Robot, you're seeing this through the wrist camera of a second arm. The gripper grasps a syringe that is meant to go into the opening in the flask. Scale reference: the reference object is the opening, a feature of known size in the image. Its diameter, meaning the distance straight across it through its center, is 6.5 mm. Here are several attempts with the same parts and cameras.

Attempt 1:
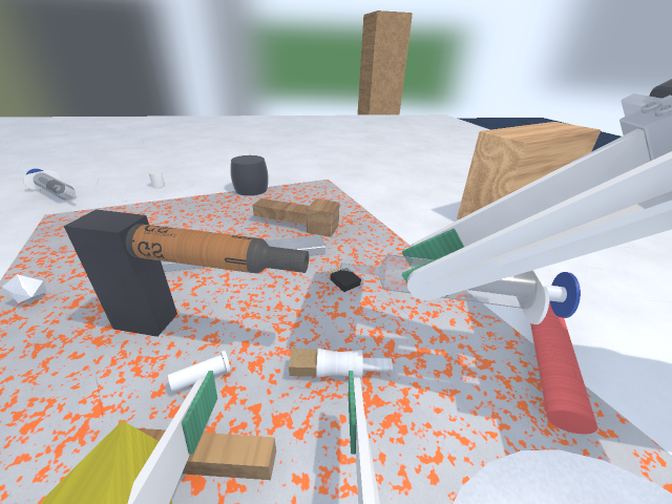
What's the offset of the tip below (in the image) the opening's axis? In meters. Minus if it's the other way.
0.000
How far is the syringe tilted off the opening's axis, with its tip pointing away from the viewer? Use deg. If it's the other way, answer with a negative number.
0
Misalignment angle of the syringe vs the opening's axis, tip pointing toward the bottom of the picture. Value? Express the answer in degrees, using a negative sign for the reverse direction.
0
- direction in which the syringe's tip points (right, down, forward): [-0.98, -0.12, 0.13]

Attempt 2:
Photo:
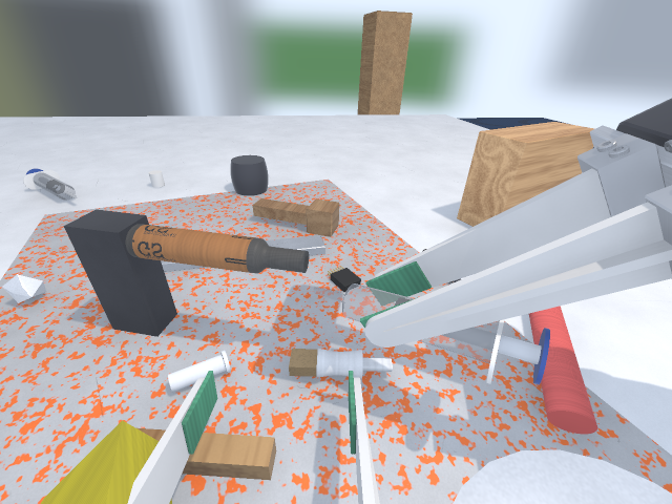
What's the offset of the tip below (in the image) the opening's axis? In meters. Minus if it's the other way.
0.014
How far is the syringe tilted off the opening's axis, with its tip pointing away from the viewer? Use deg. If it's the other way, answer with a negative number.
22
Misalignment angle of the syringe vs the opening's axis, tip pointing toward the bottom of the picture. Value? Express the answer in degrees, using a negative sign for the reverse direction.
-6
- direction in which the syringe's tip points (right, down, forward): [-0.85, -0.18, 0.49]

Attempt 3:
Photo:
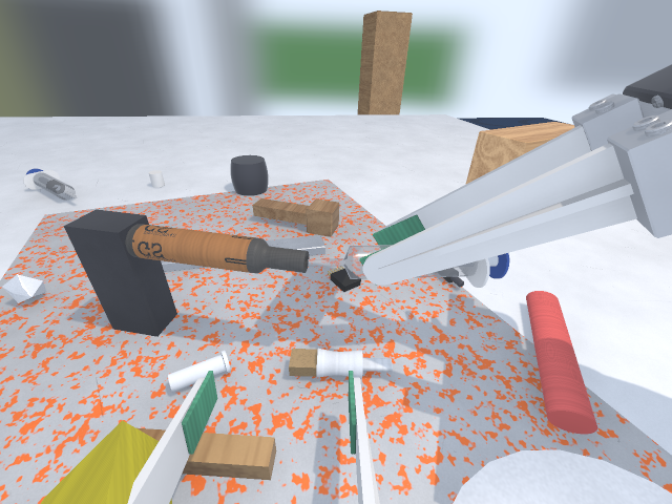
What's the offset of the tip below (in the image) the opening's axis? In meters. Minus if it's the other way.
0.000
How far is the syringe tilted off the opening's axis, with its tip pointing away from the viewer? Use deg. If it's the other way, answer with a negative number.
-15
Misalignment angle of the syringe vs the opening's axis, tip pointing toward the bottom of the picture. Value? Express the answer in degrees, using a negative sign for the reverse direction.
8
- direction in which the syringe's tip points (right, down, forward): [-0.99, 0.01, -0.13]

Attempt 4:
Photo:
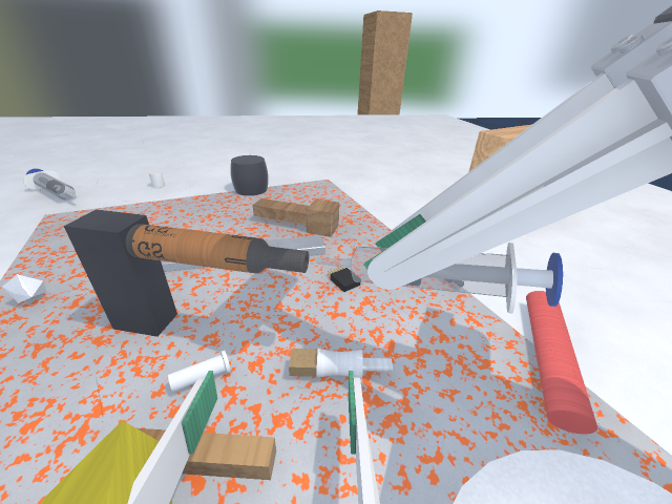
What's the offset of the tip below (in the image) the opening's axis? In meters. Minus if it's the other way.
-0.001
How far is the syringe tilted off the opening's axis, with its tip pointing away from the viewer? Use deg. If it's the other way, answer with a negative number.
16
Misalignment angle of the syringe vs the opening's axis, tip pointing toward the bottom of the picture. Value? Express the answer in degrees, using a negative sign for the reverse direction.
2
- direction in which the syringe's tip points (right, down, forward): [-0.91, -0.06, 0.40]

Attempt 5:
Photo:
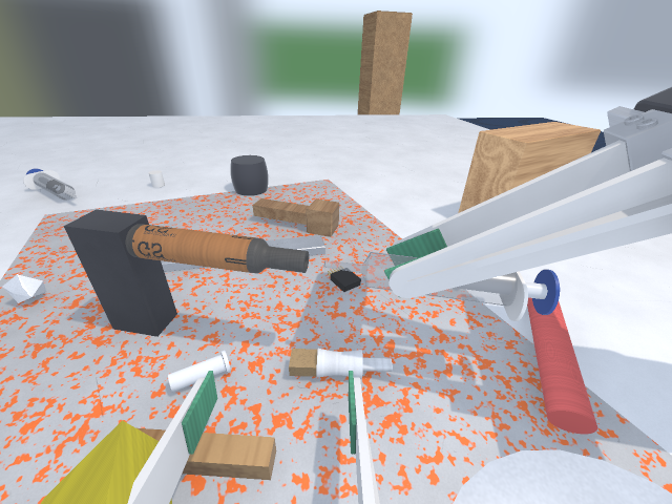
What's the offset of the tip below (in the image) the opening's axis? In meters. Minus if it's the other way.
0.000
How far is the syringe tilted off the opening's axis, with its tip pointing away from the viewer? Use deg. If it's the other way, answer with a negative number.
0
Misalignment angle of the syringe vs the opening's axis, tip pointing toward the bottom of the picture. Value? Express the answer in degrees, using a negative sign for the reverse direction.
0
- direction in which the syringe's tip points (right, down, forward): [-0.98, -0.12, 0.13]

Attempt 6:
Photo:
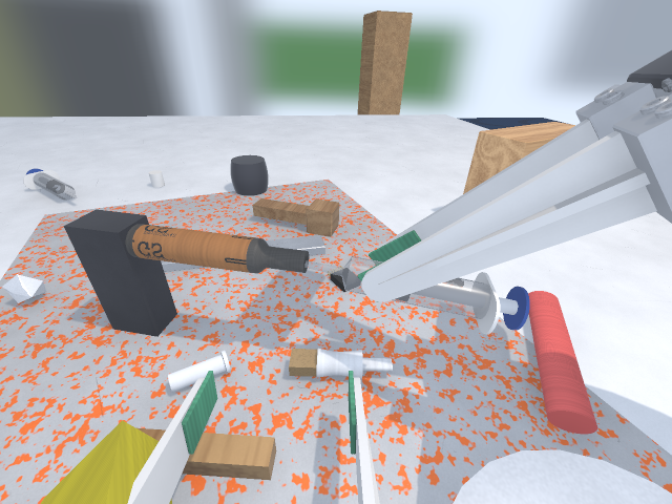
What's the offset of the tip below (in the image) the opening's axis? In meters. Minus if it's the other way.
0.001
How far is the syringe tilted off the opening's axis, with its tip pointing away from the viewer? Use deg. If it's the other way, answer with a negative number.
-4
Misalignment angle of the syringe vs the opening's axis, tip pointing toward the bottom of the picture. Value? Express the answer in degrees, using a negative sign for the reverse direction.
-4
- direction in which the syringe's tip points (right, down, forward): [-0.98, -0.20, 0.07]

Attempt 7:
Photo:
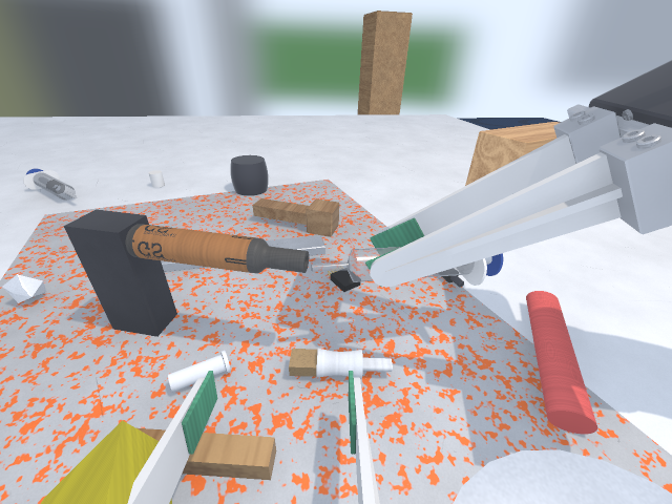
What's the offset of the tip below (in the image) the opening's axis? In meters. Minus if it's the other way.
0.003
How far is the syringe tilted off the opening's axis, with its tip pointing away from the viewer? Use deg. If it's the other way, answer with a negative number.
-19
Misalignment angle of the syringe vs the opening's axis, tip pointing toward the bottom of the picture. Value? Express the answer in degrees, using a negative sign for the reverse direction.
10
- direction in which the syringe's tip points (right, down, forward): [-0.98, 0.05, -0.21]

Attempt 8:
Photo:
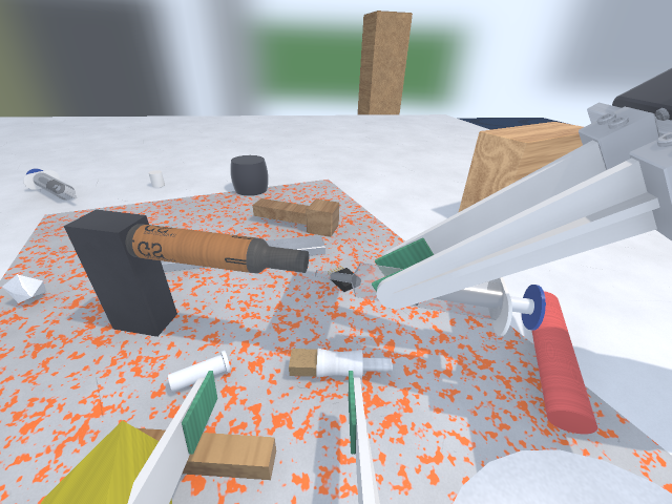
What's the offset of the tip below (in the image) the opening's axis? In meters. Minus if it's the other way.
0.005
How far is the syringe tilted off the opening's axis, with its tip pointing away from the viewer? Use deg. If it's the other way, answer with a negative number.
2
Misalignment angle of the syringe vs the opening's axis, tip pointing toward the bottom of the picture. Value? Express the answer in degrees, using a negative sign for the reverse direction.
-1
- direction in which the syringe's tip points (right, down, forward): [-0.98, -0.14, 0.17]
